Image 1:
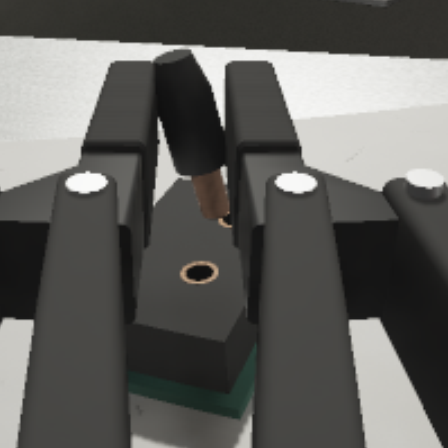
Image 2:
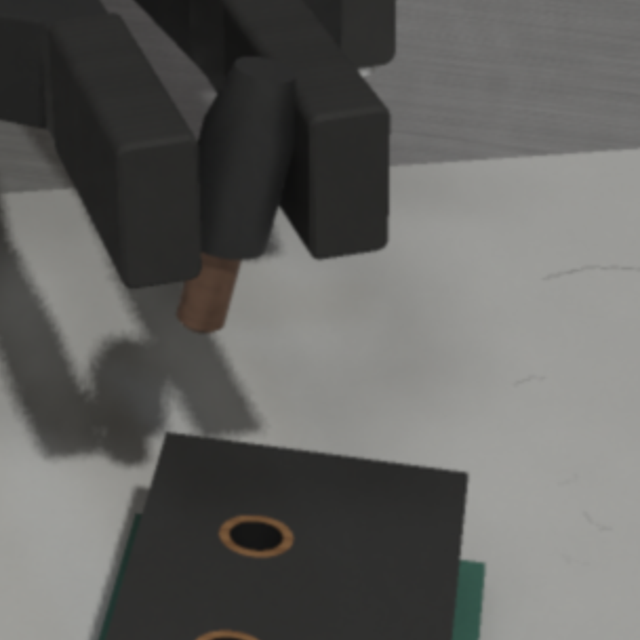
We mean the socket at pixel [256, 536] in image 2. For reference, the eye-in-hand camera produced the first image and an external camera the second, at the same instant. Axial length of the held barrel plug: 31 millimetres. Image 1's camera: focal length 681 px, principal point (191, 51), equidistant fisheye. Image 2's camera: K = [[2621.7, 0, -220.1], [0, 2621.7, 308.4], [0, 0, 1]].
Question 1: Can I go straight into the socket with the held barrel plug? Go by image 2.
No. Tilt the held barrel plug's back end 9.0° left and 2.5° toward the camera, pivoting on its tip. Shift the held barrel plug 8.2 mm right and 9.1 mm toward the camera. Then slide it straight in.
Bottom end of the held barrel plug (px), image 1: (217, 214)
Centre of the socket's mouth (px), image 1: (199, 272)
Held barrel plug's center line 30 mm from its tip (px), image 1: (174, 62)
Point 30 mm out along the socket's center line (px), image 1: (186, 146)
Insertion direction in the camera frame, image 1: [0.09, 0.95, 0.30]
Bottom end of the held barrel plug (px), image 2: (198, 325)
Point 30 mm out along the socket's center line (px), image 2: (277, 301)
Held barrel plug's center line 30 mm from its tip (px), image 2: (262, 79)
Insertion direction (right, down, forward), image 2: [0.01, 0.87, 0.49]
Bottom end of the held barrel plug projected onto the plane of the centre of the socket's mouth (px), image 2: (186, 484)
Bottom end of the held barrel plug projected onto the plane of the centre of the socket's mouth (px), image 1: (225, 303)
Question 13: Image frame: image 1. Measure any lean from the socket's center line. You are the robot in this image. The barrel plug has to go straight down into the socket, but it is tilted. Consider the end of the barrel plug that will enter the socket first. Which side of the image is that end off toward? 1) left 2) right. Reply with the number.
2
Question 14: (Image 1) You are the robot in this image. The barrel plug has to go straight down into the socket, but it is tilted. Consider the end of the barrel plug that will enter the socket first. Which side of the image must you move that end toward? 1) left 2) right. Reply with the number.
1
